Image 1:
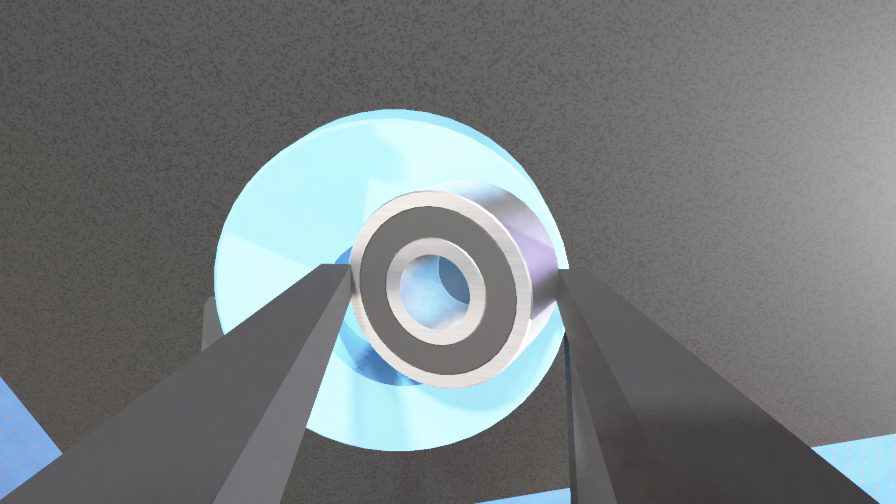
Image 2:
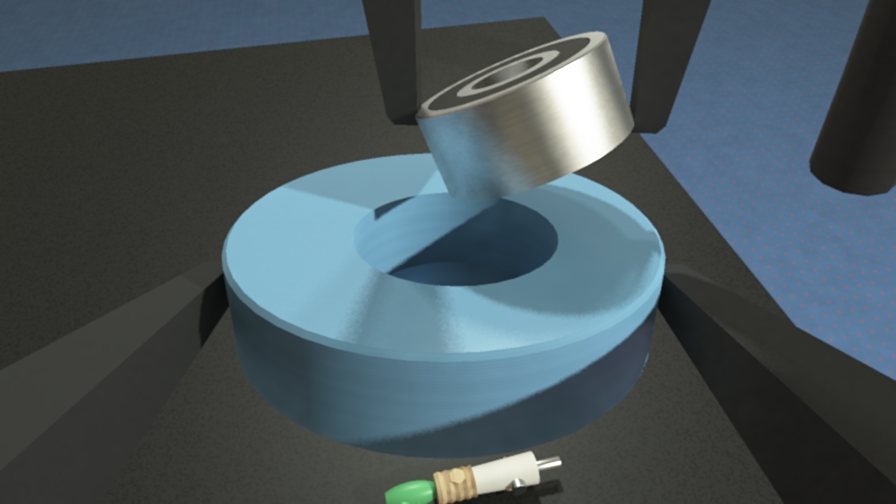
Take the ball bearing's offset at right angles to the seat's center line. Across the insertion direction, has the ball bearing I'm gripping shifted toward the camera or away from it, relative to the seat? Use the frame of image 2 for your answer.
It has shifted away from the camera.
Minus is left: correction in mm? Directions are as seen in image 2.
-15 mm
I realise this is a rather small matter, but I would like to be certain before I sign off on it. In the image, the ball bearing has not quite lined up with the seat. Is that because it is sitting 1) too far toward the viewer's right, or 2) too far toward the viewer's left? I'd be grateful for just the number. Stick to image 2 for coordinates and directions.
1
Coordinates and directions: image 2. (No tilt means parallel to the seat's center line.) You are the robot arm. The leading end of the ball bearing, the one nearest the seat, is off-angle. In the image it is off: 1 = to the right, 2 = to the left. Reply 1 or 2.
1
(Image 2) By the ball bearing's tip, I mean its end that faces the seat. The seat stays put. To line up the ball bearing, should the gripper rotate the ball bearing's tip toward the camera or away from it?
Rotate the tip 4° away from the camera.
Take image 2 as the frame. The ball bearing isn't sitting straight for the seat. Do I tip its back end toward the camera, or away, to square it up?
Toward
